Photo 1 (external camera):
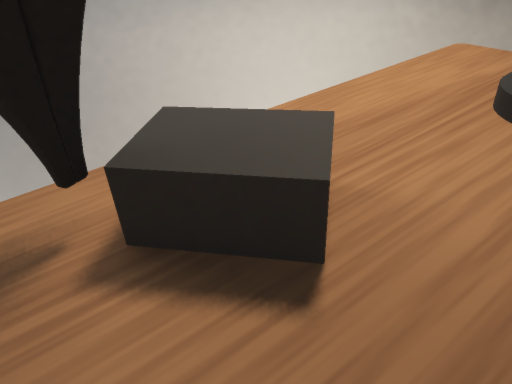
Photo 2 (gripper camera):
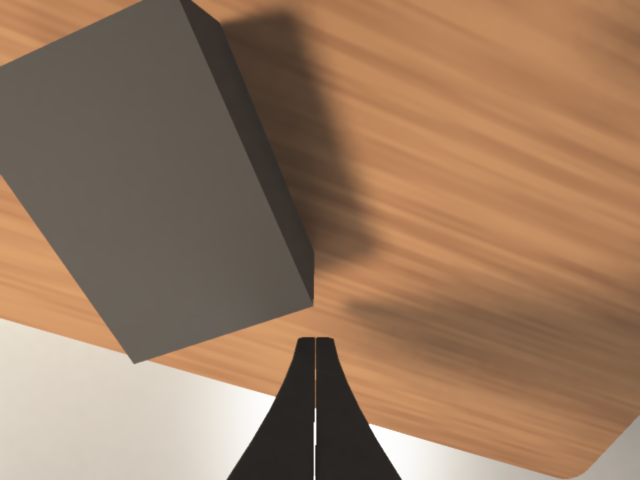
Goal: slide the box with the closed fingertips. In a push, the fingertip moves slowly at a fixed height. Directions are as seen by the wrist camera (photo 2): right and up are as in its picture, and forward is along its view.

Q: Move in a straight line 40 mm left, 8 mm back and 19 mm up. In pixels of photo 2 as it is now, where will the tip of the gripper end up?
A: (200, 291)

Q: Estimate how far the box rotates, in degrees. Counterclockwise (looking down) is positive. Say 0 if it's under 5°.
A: -15

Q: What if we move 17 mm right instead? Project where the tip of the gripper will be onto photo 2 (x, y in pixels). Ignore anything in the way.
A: (363, 341)

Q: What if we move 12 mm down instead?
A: (315, 373)

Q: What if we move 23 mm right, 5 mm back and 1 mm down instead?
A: (381, 348)
